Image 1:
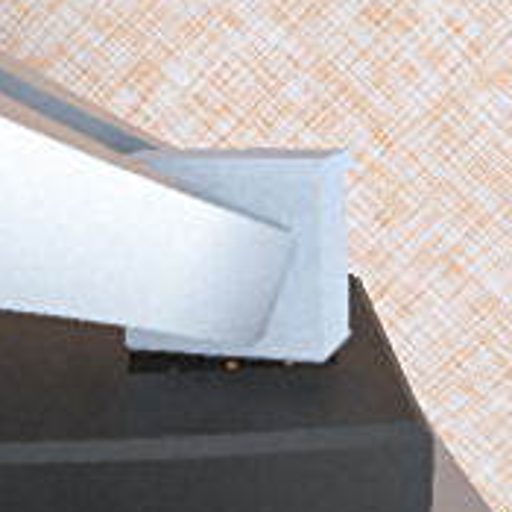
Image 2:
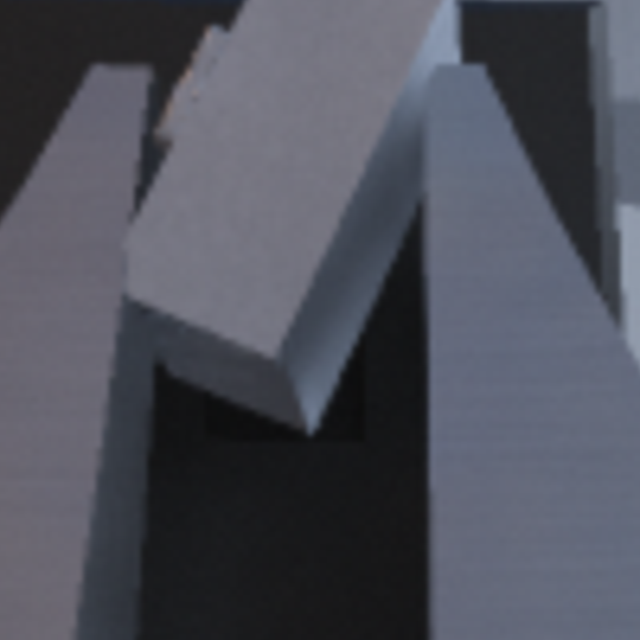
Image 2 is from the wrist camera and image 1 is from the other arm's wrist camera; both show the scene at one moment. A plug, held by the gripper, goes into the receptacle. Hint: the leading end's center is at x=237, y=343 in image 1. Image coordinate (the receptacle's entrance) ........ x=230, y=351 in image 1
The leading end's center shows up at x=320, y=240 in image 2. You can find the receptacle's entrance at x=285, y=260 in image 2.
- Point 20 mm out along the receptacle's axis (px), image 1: x=222, y=163
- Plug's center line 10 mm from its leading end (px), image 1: x=233, y=247
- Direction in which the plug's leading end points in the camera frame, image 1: [0.04, 0.99, 0.12]
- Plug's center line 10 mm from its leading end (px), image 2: x=304, y=181
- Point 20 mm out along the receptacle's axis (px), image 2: x=298, y=135
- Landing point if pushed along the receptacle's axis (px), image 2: x=318, y=249
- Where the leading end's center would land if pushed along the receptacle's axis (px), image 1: x=238, y=358
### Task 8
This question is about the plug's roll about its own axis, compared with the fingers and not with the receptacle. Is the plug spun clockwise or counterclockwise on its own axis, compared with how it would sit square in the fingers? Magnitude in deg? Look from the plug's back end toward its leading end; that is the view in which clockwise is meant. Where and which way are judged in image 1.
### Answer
24 degrees clockwise
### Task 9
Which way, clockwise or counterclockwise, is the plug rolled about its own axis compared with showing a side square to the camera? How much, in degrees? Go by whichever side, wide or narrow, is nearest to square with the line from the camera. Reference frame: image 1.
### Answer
22 degrees clockwise
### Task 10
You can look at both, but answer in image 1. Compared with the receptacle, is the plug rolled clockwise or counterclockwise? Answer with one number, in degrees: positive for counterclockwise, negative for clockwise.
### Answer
-24
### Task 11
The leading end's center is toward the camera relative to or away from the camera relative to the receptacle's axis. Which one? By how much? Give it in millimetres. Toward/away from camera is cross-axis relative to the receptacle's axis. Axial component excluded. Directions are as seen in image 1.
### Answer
2 mm toward
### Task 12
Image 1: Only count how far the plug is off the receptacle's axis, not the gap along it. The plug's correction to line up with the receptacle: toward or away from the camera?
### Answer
Away
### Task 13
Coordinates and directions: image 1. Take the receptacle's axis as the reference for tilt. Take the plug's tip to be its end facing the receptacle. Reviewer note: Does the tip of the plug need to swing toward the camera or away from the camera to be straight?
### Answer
The tip needs to swing 7° away from the camera.
